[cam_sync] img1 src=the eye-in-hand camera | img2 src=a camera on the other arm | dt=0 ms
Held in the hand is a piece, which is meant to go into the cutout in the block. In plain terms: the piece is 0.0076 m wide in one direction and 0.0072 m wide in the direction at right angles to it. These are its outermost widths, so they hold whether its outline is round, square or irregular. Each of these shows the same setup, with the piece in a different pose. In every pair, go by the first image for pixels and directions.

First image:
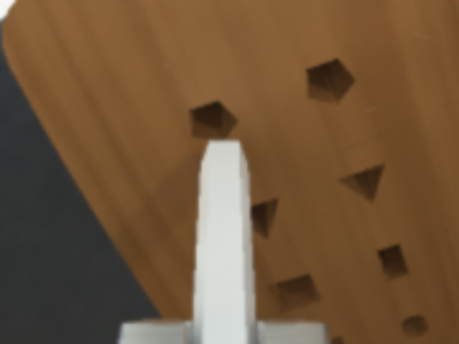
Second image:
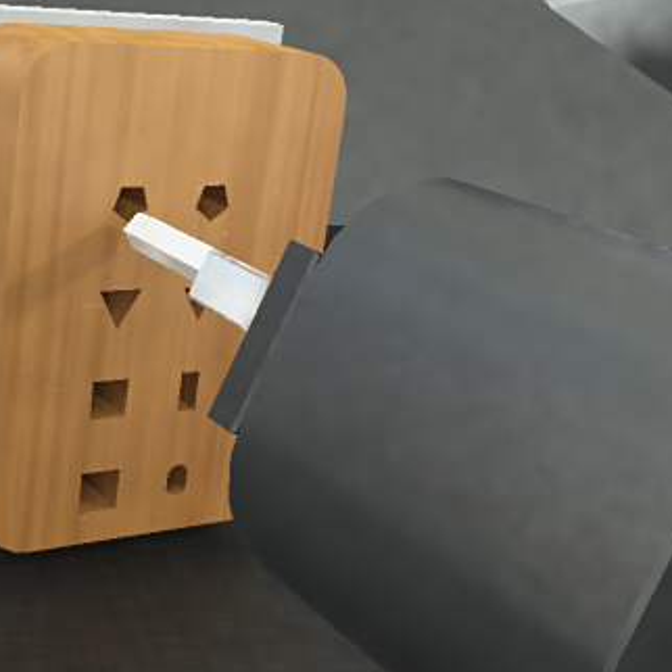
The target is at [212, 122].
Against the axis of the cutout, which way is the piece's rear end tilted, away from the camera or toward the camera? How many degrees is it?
0 deg
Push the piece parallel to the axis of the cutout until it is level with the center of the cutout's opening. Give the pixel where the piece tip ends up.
[224, 143]

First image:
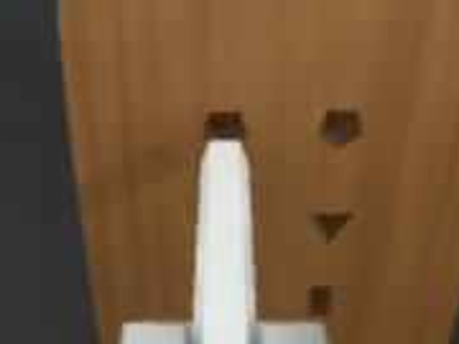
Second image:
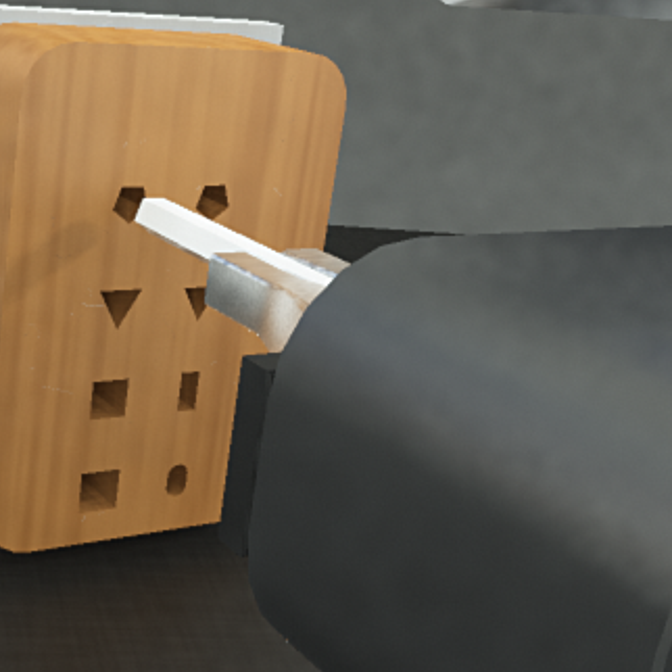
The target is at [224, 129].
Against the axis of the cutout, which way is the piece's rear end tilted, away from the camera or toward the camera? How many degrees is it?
0 deg
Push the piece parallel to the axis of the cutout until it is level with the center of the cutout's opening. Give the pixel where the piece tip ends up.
[224, 130]

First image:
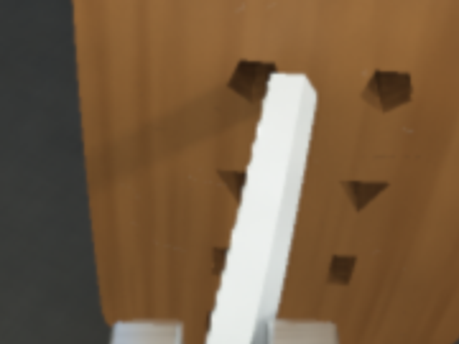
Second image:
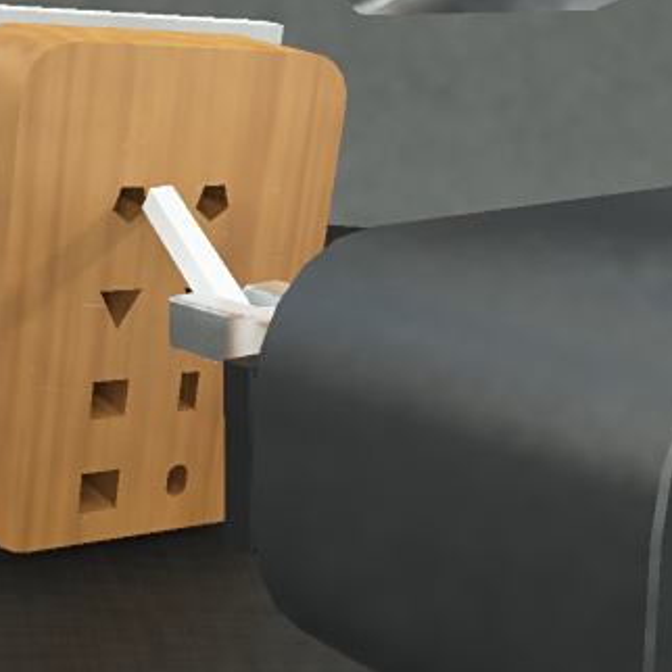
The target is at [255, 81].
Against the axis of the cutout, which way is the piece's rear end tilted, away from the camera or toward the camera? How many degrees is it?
away, 17 deg
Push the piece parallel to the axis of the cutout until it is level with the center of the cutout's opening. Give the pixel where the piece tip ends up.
[290, 77]

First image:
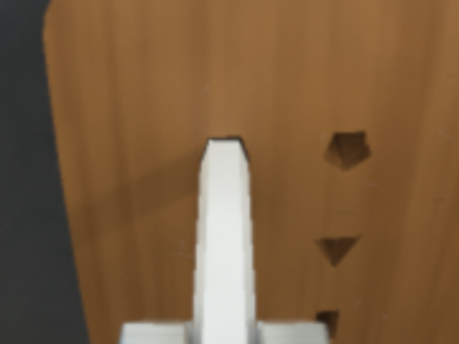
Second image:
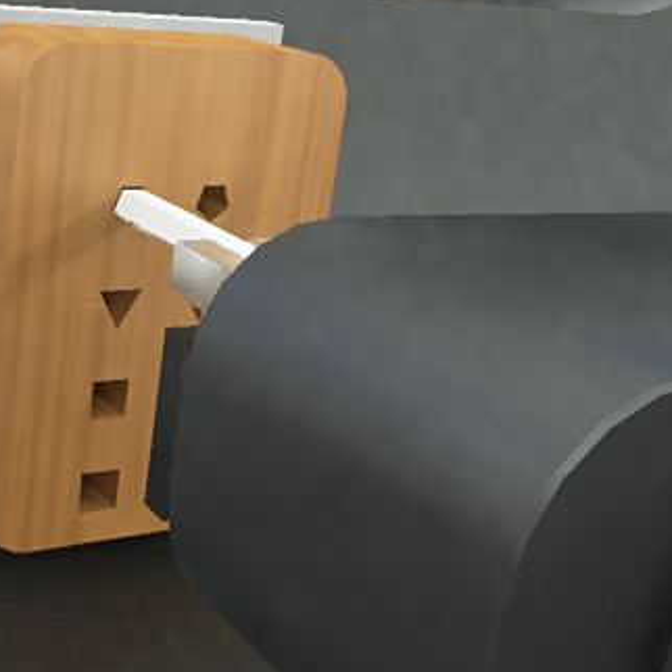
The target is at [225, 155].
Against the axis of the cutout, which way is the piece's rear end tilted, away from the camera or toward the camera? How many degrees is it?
0 deg
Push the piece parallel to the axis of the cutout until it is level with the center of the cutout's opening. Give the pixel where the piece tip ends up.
[224, 157]

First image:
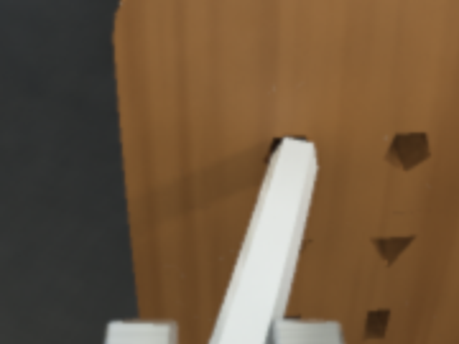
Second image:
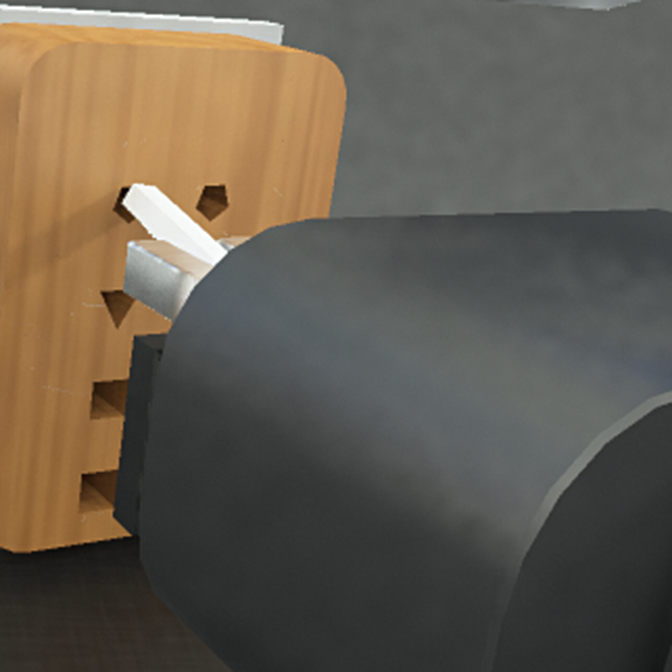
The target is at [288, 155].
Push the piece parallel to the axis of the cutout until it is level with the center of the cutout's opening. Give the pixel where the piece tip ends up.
[294, 148]

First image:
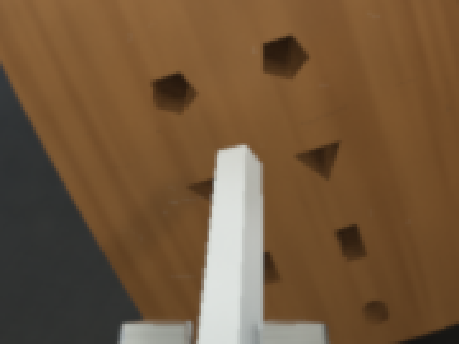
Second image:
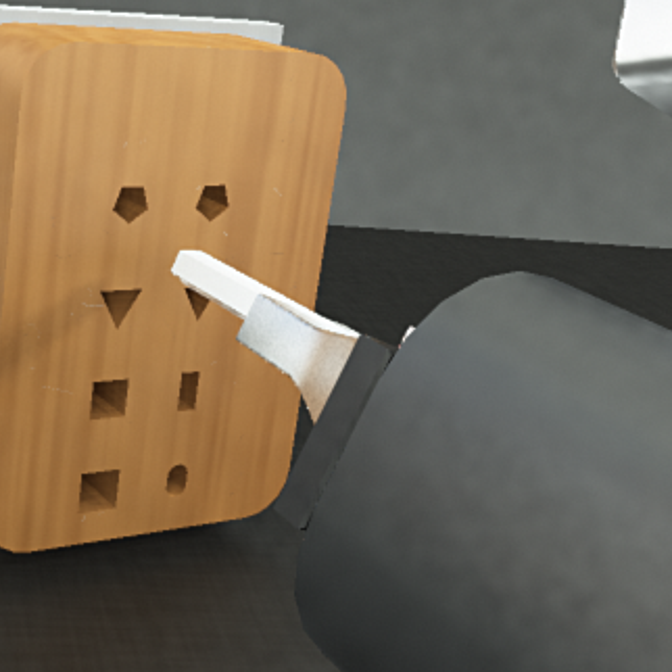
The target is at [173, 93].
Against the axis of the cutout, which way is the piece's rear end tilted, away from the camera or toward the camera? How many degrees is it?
away, 1 deg
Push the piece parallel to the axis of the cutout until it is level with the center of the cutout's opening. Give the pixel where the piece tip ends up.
[237, 129]
